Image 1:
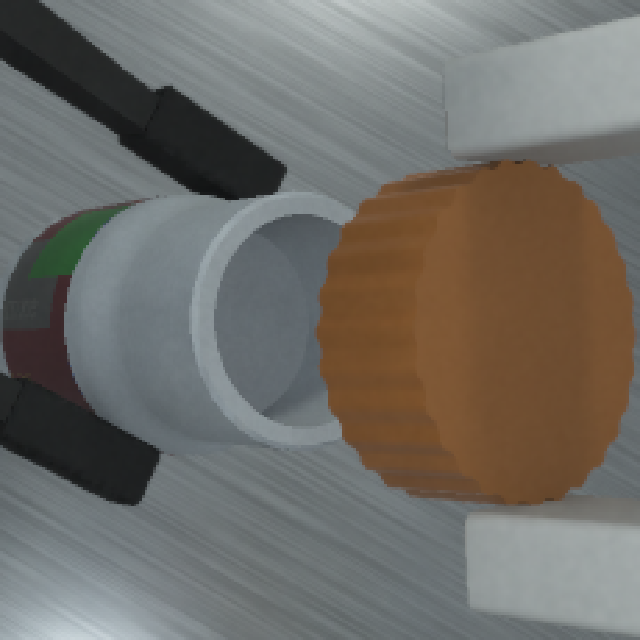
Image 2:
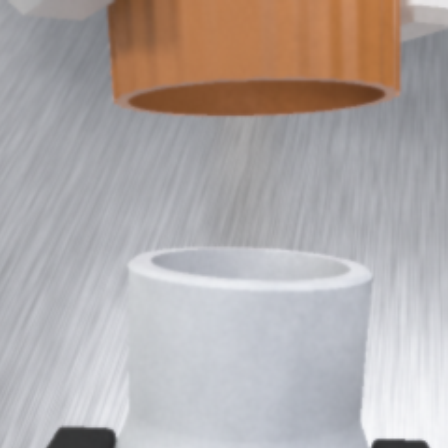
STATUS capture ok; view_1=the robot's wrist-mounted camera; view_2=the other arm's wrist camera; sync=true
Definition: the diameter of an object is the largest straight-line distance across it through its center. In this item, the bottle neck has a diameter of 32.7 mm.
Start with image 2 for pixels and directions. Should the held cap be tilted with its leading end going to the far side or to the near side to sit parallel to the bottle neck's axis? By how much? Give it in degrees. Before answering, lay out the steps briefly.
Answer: If it were straight, the held cap would be seen about 91° from end-on
It's seen about 97° from end-on
Its tail end leans 97 - 91 = 6° to the far side, so its leading end points to the near side
=> Far side, 6°
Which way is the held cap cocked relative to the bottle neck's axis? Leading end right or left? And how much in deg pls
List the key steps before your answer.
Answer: Leading end at (257, 100)
10 mm back along its center line: (254, 17)
If it were straight, that would be at (260, 16)
The difference has a component of 6.2 px left
At about 7.81 px/mm, that's 6.2 / 7.81 = 0.8 mm
Its tail end leans asin(0.8 / 10) = 5° that way, so its leading end points right
=> Right, 5°
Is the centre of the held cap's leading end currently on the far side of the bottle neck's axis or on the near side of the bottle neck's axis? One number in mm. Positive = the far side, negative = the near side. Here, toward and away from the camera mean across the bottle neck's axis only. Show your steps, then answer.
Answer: Image 2: leading end at (257, 100), bottle neck at (251, 263)
Image 1: leading end at (436, 335), bottle neck at (306, 320)
Let g be the gap along the axis, d the offset away from image 2's camera, and s the offset to the right in image 2
s ≈ 0.0 mm
In image 2 it looks 21.1 mm out along the axis: 0.99 g + 0.15 d = 21.1
In image 1 it looks 14.9 mm out along the axis: 0.57 g + 0.72 d - 0.4 s = 14.9
Solving: g = 20.7 mm, d = 4.3 mm
=> 4.3
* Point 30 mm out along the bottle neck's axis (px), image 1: (463, 316)
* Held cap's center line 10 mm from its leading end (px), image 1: (503, 333)
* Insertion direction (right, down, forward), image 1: [-0.54, 0.03, 0.84]
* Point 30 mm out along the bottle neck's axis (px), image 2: (260, 18)
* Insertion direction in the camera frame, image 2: [-0.05, 0.94, 0.34]
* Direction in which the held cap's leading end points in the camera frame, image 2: [0.03, 0.97, 0.23]
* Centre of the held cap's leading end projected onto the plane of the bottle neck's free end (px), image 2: (251, 258)
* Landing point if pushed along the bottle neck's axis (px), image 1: (331, 336)
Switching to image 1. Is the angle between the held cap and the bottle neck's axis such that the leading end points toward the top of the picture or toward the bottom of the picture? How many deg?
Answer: Down, 1°
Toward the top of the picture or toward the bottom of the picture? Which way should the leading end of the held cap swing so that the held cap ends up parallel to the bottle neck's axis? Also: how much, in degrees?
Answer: Up, 1°
